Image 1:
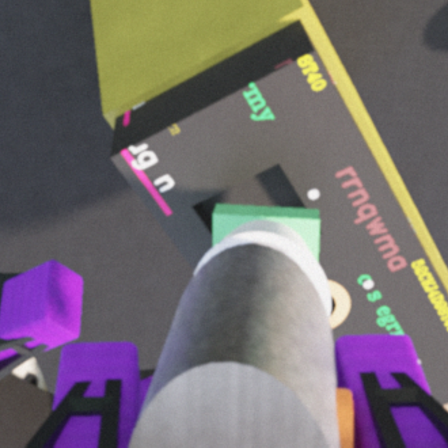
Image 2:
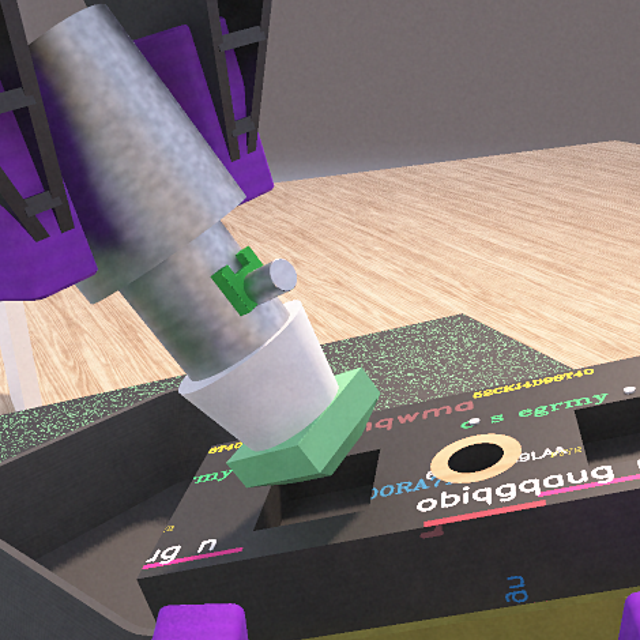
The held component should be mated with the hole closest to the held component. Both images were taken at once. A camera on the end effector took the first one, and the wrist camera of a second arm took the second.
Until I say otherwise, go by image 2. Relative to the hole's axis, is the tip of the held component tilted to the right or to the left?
Right
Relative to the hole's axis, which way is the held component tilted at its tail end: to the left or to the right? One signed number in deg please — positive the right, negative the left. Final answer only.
-18
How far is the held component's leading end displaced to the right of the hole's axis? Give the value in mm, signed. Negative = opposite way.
+2.9
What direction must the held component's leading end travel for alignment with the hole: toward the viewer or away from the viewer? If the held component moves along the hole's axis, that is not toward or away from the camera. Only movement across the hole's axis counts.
Away
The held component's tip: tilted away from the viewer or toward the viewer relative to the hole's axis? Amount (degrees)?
4° toward
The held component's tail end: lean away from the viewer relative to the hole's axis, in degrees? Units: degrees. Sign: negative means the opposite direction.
+4
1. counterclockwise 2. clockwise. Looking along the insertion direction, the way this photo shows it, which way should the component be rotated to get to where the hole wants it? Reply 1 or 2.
1
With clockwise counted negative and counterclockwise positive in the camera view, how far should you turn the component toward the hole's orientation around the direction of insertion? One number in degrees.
+29°
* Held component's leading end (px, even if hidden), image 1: (267, 245)
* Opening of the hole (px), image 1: (257, 220)
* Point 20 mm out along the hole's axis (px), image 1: (269, 283)
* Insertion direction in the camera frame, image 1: [-0.01, -0.48, 0.88]
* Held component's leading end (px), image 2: (327, 458)
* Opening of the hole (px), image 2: (319, 488)
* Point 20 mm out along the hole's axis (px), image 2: (284, 387)
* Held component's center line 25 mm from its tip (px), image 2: (239, 346)
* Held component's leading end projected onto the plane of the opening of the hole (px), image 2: (336, 484)
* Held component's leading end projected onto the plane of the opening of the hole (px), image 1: (264, 230)
